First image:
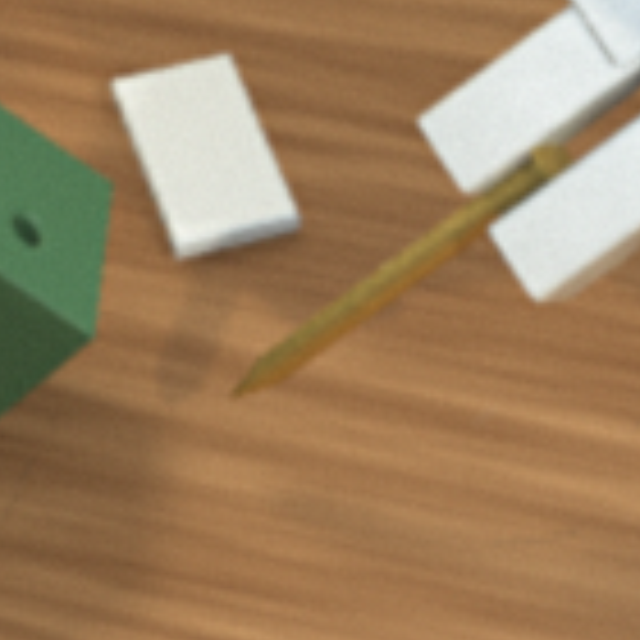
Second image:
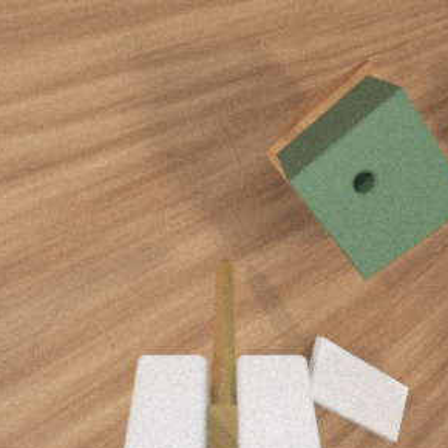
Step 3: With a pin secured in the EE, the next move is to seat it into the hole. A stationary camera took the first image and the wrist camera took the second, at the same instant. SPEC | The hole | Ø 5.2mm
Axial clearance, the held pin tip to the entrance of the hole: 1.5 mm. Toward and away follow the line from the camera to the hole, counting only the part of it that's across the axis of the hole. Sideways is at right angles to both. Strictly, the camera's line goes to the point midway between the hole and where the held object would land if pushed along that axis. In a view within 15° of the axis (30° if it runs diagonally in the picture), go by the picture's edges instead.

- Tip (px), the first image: (232, 397)
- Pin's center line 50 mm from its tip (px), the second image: (223, 388)
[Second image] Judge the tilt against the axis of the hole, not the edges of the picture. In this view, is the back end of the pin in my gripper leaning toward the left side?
Yes
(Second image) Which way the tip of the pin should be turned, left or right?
It should be turned to the left.
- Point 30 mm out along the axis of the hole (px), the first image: (170, 108)
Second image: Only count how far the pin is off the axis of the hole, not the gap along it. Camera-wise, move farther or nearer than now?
Nearer
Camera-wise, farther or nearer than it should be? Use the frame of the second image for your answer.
Farther
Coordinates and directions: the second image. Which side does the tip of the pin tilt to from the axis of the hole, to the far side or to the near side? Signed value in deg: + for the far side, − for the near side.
-8
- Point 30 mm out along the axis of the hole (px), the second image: (397, 220)
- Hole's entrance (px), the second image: (364, 183)
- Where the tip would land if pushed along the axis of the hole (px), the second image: (225, 256)
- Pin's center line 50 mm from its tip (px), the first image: (499, 201)
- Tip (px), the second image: (225, 258)
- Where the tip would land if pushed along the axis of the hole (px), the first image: (225, 403)
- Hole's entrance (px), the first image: (29, 228)
